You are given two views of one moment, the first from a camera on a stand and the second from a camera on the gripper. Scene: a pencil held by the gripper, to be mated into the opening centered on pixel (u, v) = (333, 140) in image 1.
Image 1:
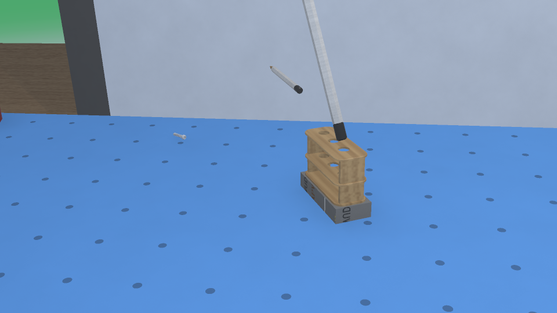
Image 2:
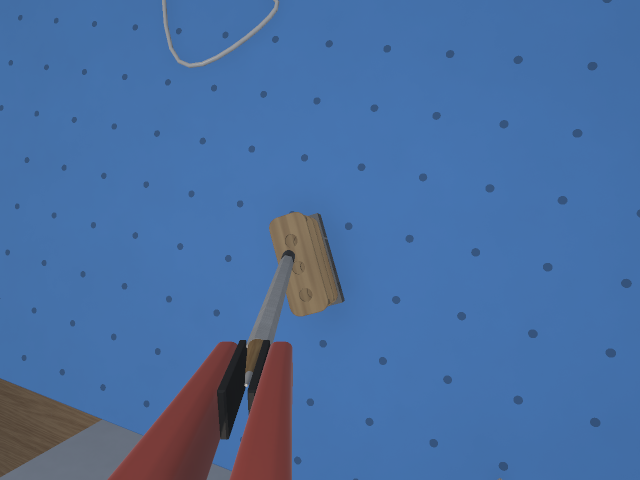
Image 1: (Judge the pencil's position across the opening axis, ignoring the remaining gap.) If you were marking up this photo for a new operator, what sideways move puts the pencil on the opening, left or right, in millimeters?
Left, 6.6 mm
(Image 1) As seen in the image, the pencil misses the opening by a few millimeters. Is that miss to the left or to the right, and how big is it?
To the right, 6.6 mm
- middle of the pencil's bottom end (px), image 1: (342, 139)
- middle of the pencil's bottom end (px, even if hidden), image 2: (288, 255)
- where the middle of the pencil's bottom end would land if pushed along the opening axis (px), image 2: (290, 255)
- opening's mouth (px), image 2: (298, 267)
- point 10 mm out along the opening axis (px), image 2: (294, 268)
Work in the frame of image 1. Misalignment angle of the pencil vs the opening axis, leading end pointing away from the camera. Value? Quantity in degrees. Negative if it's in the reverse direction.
-13
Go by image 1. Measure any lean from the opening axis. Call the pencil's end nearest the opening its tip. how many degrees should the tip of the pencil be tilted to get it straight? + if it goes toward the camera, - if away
-13°
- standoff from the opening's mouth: 3.6 mm
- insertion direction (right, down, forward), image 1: [0.03, 0.92, 0.39]
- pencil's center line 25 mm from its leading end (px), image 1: (334, 107)
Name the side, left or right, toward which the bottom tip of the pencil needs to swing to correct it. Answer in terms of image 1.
left
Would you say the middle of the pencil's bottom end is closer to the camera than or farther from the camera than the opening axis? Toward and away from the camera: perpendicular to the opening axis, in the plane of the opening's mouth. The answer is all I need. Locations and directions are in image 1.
closer
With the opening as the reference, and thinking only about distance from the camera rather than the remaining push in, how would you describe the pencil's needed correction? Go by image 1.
Further from the camera
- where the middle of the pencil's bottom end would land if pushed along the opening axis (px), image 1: (342, 144)
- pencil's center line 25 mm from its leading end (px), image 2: (285, 266)
